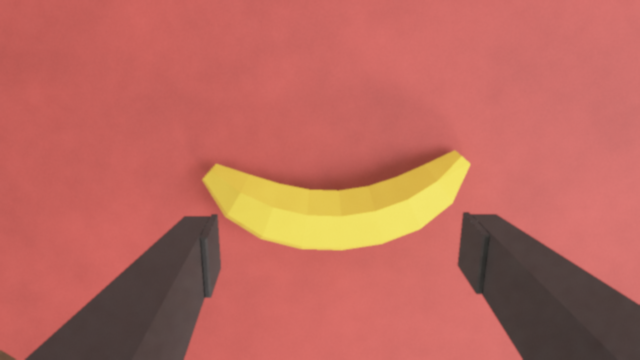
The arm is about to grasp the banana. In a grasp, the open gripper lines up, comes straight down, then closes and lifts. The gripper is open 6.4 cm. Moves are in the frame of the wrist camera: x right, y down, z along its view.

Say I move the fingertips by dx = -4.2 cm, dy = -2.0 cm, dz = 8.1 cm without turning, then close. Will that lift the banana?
No

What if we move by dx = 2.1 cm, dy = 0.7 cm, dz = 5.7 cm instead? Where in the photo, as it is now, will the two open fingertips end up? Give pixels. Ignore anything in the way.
(305, 240) and (470, 239)

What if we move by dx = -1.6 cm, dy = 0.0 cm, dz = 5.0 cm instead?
(204, 224) and (377, 222)
